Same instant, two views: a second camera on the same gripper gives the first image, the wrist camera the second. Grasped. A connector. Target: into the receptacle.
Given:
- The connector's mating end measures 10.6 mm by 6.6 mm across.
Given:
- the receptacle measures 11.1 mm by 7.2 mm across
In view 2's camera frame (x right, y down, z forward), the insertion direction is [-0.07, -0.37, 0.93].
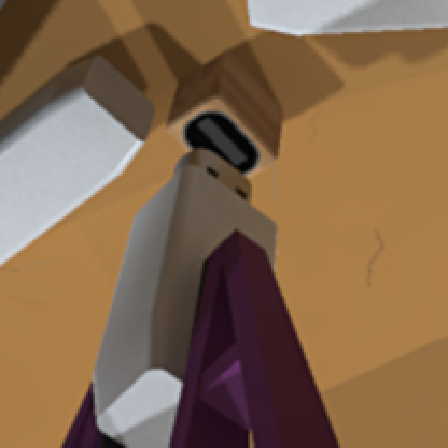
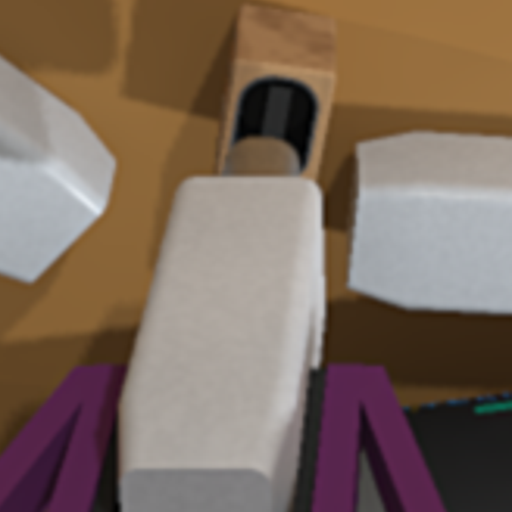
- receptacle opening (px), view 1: (221, 145)
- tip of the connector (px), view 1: (213, 179)
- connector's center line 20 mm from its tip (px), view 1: (196, 278)
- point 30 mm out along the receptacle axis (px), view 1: (189, 298)
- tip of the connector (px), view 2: (263, 187)
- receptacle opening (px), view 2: (273, 130)
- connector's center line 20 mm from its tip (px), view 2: (237, 328)
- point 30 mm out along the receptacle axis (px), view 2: (262, 328)
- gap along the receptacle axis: 9 mm
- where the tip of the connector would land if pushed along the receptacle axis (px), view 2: (266, 135)
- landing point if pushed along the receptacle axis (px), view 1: (221, 139)

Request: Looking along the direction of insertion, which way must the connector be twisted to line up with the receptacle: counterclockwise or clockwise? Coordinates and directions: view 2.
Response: clockwise

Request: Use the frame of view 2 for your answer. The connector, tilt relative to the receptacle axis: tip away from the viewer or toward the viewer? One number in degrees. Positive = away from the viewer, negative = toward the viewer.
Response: -1

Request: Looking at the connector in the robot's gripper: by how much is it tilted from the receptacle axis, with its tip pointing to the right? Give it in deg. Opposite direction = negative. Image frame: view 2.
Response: 4

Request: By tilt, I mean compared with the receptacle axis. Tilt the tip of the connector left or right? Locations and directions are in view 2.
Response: Left
